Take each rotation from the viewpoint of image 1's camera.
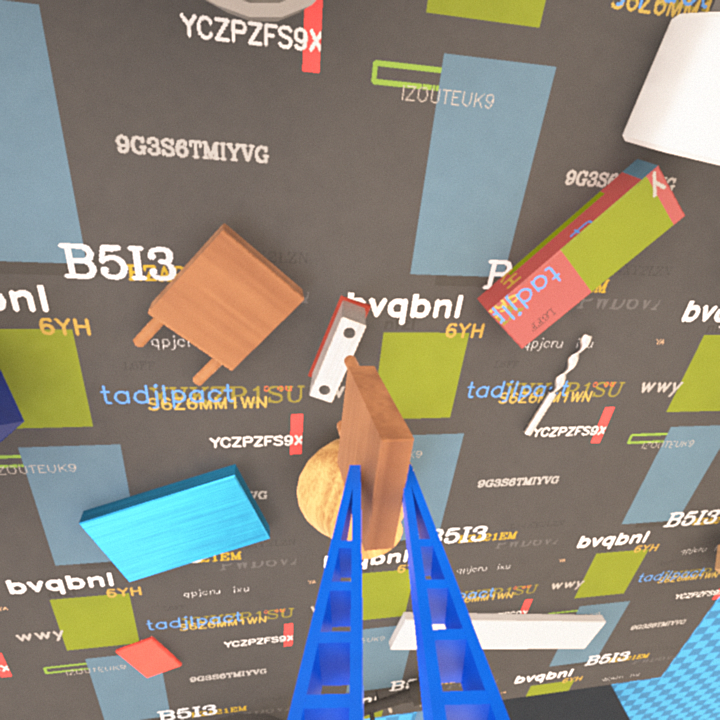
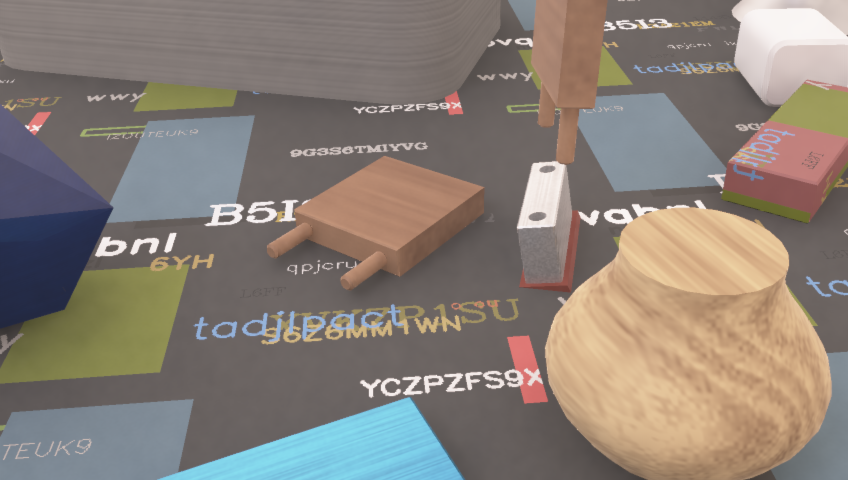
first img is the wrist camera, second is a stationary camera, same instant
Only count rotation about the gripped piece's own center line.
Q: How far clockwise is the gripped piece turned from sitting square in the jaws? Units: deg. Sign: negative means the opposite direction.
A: +8
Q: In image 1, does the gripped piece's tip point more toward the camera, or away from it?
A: Away
